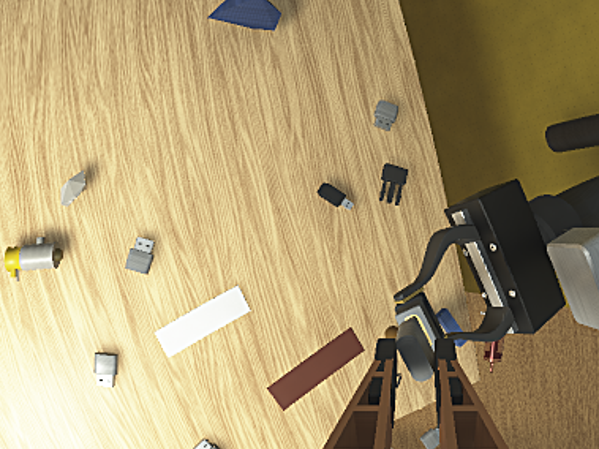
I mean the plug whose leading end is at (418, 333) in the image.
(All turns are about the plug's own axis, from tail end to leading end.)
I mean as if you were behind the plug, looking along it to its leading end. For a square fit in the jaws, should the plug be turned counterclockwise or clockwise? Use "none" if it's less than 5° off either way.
clockwise
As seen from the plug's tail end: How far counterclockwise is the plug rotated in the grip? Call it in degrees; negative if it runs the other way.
26
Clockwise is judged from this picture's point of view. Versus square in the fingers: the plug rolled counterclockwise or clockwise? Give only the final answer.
counterclockwise
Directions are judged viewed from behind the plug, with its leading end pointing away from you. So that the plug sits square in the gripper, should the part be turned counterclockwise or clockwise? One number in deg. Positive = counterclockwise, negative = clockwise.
-26
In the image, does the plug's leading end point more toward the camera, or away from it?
away
